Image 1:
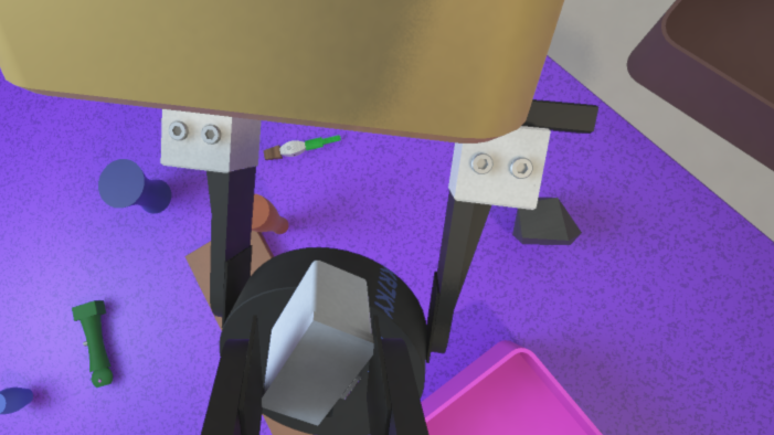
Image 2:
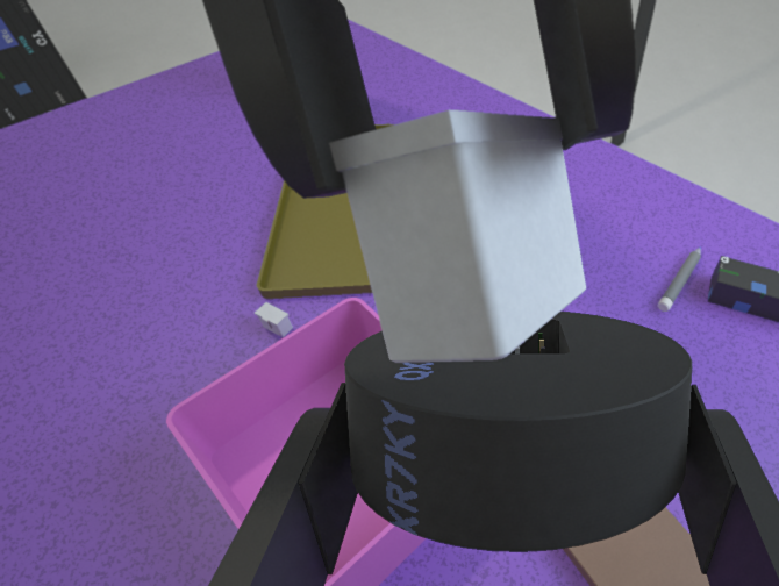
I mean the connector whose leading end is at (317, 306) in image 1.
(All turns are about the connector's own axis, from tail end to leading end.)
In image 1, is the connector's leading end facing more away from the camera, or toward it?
Away
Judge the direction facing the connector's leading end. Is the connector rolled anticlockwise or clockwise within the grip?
Anticlockwise
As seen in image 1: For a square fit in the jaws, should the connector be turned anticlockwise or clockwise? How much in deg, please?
26 degrees anticlockwise
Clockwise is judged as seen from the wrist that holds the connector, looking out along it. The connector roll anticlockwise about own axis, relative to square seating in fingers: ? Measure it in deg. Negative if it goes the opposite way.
-26
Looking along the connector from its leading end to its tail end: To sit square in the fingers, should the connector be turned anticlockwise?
No
